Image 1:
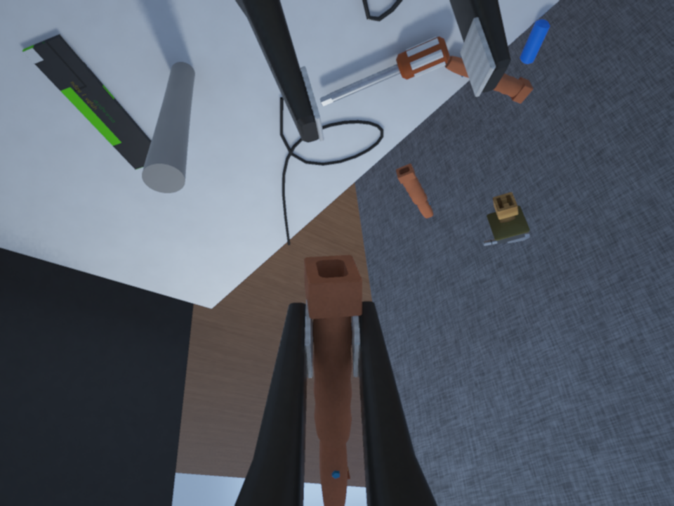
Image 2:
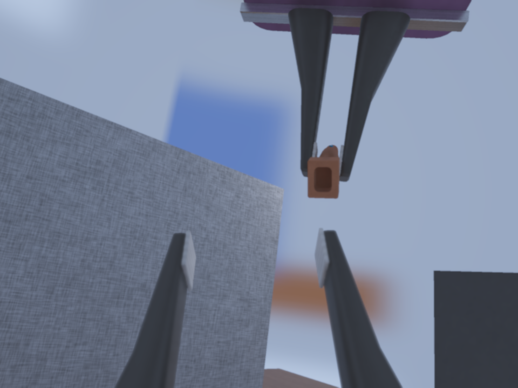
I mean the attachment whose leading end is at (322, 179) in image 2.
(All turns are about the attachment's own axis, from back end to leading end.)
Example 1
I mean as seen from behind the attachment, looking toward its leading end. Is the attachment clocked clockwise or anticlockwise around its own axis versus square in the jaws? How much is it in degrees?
7° clockwise
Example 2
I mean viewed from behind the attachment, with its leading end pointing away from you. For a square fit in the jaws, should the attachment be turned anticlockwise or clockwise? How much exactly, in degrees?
7° anticlockwise
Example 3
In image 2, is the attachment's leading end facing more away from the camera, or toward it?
toward
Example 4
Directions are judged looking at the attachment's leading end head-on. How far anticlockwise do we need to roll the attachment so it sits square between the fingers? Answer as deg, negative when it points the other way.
-7
